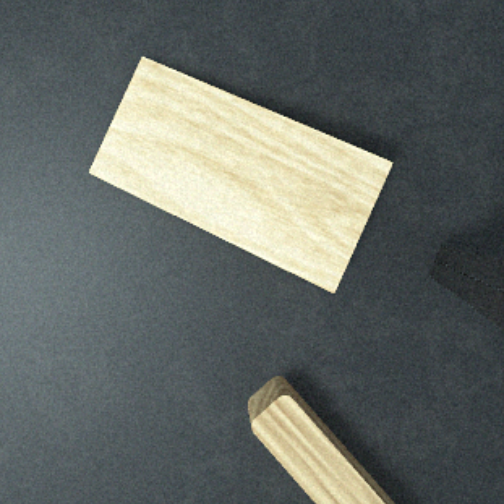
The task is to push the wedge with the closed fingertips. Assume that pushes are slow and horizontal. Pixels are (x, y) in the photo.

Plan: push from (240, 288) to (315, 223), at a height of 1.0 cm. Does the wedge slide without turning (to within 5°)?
No.
